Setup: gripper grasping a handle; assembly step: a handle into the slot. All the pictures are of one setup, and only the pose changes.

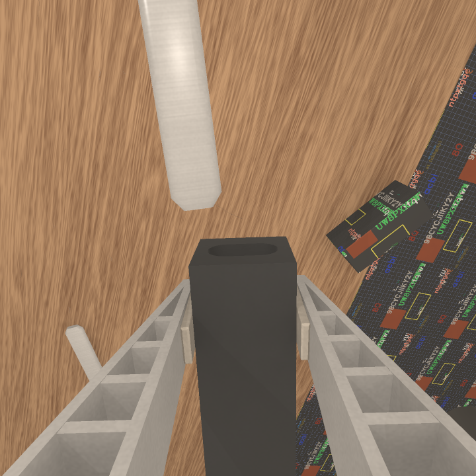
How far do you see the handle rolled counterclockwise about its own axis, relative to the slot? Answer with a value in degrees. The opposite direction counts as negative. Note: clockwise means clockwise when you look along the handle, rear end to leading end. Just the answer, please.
7

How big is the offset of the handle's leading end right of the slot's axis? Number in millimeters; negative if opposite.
-12

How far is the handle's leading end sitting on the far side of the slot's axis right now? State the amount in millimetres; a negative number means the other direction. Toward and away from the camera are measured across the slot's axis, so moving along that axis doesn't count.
5

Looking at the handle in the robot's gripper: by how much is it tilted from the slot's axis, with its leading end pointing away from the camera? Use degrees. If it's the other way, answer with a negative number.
-1

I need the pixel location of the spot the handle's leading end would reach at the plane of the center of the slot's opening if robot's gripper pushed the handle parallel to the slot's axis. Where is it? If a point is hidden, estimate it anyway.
(201, 246)

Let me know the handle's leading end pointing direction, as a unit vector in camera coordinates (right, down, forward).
[0.11, 0.96, 0.26]

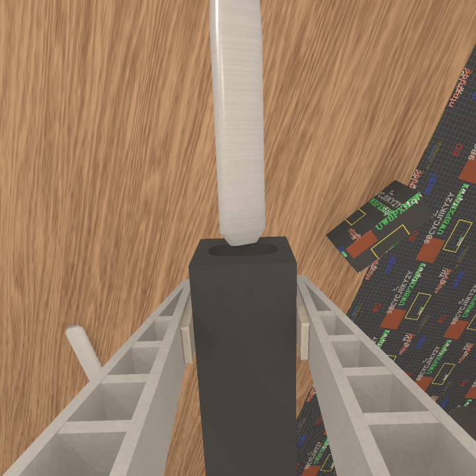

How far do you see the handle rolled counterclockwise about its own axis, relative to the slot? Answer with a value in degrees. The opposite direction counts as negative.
29

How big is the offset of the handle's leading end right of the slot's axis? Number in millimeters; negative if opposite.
0

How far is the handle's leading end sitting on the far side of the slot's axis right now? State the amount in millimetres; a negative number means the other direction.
5

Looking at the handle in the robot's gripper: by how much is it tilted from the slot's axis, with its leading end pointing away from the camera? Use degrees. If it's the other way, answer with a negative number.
-1

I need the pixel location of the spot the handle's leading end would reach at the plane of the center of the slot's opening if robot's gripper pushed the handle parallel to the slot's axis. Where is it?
(243, 244)

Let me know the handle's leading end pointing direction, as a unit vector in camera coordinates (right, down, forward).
[0.03, 0.97, 0.25]

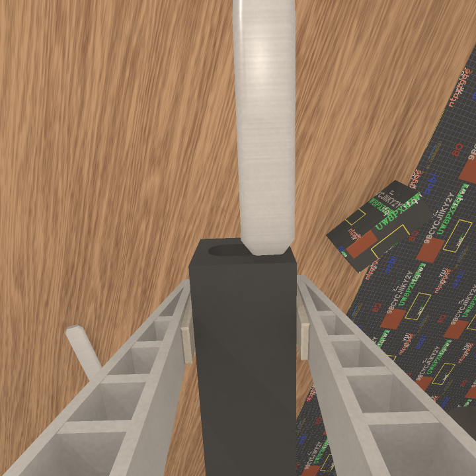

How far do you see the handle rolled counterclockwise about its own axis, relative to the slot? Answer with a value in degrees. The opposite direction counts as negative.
3

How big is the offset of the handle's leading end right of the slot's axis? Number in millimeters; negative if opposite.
7

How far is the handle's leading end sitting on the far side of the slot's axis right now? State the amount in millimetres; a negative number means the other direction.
-4

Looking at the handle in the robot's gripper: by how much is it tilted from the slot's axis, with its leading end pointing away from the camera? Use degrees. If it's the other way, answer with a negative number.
0

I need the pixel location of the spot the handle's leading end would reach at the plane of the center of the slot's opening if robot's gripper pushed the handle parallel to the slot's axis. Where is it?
(268, 253)

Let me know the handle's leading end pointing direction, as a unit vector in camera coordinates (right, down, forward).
[0.04, 0.96, 0.27]

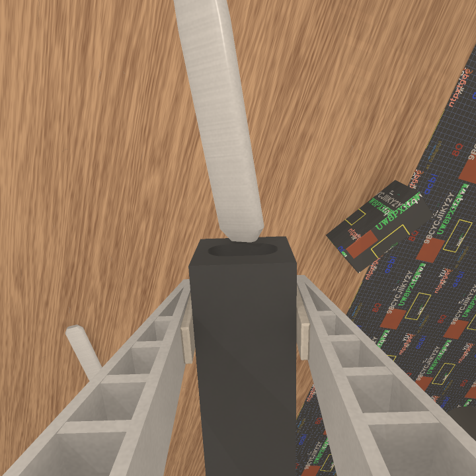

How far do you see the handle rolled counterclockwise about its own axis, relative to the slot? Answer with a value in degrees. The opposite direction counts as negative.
-31

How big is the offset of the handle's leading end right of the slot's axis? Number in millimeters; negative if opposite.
0

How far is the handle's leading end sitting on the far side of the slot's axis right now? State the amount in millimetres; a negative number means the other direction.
5

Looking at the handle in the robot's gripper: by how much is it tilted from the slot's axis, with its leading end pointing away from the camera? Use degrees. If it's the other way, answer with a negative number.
5

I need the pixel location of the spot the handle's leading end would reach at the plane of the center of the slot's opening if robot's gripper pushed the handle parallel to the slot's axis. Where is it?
(243, 244)

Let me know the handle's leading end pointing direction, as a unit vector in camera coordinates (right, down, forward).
[0.17, 0.92, 0.35]

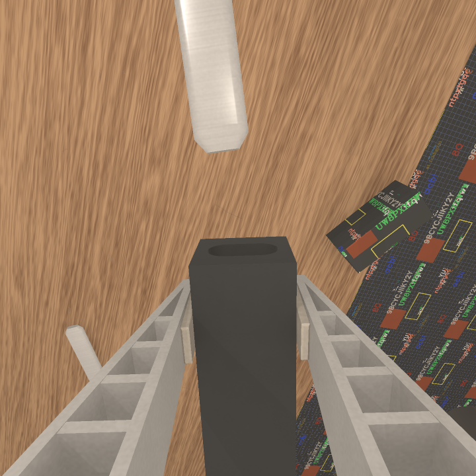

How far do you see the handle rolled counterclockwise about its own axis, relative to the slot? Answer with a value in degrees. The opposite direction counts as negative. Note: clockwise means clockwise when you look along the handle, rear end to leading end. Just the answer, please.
-1

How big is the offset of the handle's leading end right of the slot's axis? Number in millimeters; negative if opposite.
-4

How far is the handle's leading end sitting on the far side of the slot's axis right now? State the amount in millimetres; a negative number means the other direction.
1

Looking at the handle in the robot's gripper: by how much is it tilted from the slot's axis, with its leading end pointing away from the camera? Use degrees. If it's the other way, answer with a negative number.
-9

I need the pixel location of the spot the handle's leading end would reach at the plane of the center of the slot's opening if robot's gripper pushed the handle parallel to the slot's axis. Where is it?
(228, 249)

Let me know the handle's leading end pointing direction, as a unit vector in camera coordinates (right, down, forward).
[0.13, 0.98, 0.12]

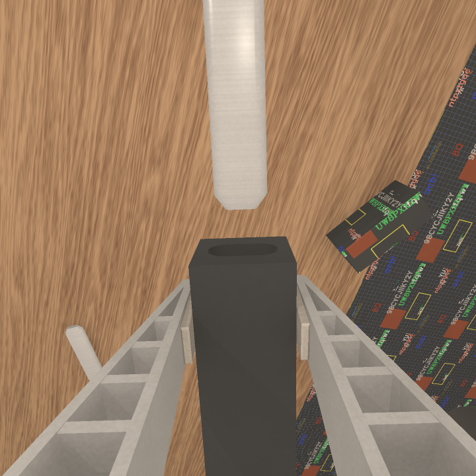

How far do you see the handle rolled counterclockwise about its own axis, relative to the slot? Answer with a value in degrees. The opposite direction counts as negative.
0

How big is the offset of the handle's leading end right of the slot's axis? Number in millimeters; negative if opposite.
0

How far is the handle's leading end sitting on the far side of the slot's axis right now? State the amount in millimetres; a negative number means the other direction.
0

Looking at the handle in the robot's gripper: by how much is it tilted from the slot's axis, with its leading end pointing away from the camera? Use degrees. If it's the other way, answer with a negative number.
0

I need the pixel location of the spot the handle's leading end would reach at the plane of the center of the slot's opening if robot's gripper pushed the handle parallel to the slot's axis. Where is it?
(242, 249)

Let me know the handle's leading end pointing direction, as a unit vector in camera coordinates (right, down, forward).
[0.04, 0.96, 0.27]

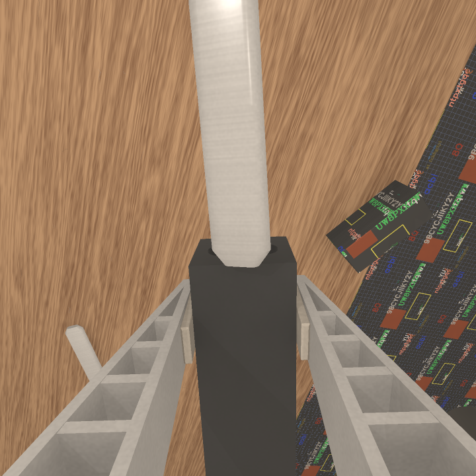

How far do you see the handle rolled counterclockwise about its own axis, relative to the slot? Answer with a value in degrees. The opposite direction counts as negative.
-18

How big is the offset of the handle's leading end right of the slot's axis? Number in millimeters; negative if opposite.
0

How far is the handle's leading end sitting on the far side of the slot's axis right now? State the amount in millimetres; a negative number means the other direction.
-16

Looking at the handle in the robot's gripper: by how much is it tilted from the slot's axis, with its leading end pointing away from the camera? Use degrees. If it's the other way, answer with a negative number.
-1

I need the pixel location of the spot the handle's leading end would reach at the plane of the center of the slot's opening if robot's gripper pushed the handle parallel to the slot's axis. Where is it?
(242, 269)

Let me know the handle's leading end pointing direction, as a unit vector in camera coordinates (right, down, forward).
[0.07, 0.96, 0.25]

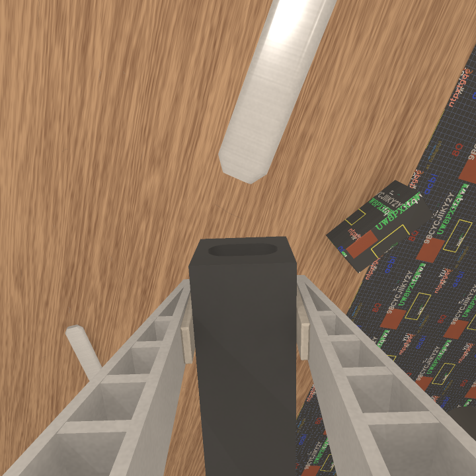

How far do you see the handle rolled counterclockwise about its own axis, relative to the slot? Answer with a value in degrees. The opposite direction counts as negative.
-19

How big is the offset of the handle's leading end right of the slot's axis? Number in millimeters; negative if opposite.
-1

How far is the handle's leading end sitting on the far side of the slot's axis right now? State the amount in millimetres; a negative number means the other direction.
1

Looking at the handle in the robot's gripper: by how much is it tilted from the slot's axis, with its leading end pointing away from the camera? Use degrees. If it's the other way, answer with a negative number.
2

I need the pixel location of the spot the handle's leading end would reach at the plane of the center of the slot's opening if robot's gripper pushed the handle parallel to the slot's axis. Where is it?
(239, 248)

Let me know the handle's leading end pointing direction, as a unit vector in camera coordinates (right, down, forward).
[-0.36, 0.89, 0.28]
